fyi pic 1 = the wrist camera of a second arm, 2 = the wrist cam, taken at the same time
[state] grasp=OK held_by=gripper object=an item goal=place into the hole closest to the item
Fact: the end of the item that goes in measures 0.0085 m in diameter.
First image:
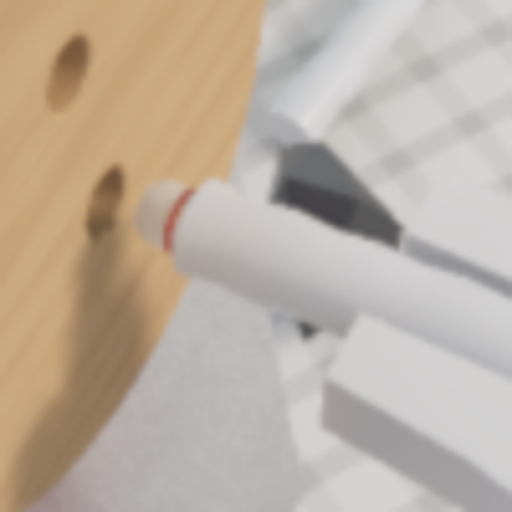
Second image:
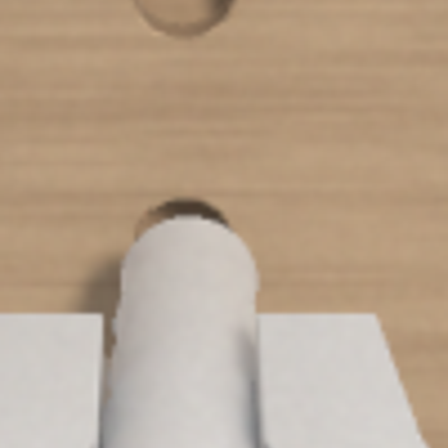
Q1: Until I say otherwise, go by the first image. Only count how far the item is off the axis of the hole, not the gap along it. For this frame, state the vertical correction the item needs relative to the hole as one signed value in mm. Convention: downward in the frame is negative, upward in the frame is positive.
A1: -1 mm

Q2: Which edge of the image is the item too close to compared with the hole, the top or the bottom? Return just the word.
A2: top

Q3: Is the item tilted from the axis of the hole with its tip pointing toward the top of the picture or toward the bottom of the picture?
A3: up

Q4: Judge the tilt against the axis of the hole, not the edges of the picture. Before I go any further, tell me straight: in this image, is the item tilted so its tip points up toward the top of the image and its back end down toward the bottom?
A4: Yes

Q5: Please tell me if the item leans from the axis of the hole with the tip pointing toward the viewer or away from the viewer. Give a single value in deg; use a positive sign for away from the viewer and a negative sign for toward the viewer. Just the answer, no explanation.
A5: -1

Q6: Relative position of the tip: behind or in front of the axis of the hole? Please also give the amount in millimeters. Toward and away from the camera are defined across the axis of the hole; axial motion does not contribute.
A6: 1 mm in front

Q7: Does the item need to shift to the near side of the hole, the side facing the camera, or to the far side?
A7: far
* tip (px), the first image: [147, 207]
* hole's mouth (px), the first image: [106, 203]
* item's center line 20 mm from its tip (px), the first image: [287, 262]
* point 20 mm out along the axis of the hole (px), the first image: [245, 252]
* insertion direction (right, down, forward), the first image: [-0.91, -0.36, 0.21]
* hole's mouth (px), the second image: [183, 247]
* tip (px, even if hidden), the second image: [190, 254]
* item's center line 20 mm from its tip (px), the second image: [186, 332]
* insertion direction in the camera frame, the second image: [0.00, -0.35, 0.94]
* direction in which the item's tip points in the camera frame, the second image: [0.02, -0.38, 0.92]
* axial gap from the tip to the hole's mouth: 6 mm
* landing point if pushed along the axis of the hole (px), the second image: [190, 236]
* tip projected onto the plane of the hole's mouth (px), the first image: [107, 193]
